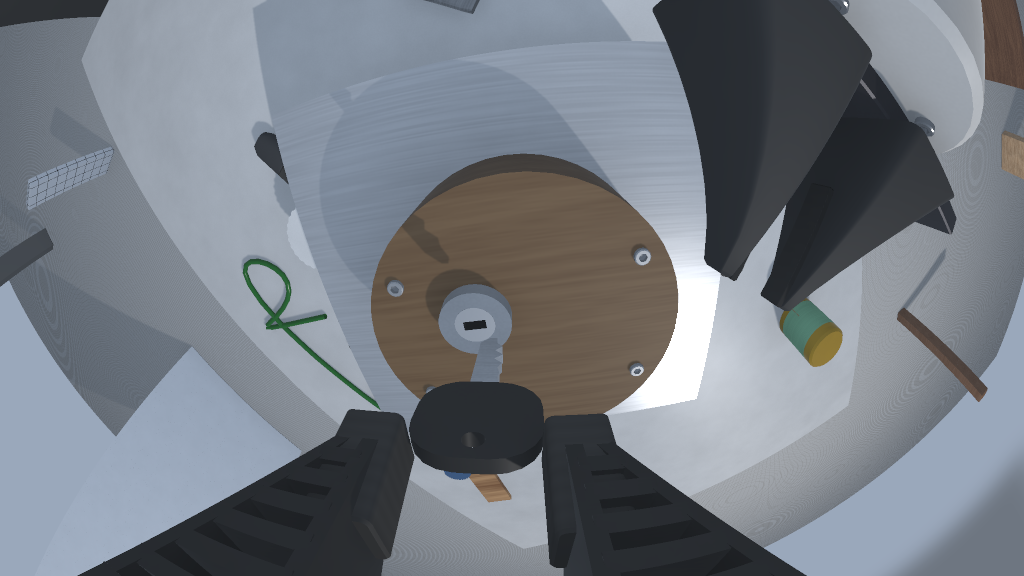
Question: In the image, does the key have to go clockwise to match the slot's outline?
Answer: No.
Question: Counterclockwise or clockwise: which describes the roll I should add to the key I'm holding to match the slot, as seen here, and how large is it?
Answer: Counterclockwise, 8°.
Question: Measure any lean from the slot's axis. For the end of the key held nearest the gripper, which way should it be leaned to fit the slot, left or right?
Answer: right
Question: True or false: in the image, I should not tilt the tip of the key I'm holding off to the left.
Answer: False
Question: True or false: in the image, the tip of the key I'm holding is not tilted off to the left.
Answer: True
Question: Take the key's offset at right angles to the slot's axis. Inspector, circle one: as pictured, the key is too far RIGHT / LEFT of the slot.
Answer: Right
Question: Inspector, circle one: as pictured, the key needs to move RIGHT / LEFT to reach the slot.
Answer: Left
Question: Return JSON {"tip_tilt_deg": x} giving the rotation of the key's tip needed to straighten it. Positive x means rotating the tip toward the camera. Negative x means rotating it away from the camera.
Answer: {"tip_tilt_deg": 12}
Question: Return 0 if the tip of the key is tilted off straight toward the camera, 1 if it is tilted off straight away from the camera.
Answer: 1
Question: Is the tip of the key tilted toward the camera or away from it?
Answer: away
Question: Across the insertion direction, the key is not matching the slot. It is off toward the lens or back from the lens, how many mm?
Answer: Toward the lens, 3.3 mm.
